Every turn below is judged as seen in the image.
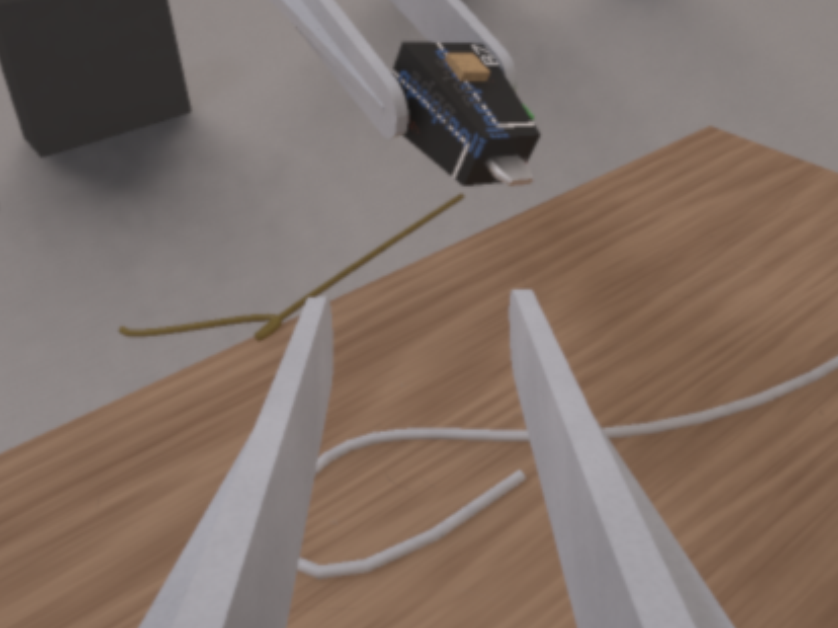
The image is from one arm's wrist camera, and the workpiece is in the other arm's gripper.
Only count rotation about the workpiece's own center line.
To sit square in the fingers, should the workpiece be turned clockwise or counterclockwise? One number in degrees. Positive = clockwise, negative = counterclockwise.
-15.7
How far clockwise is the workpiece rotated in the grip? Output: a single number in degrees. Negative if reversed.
15.7
